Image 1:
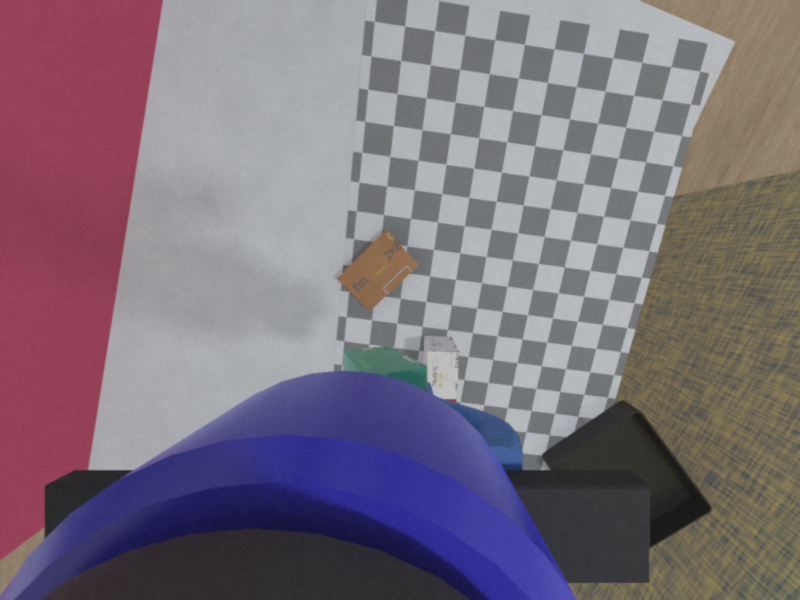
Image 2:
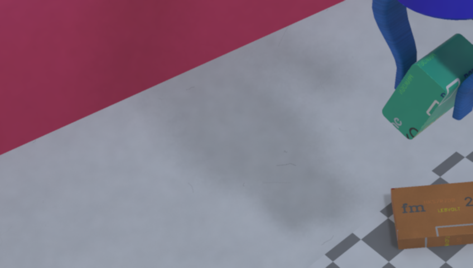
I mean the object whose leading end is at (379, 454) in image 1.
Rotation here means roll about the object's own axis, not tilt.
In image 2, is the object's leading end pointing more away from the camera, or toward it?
Toward

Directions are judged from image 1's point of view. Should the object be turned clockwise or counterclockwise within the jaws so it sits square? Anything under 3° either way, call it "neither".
Clockwise
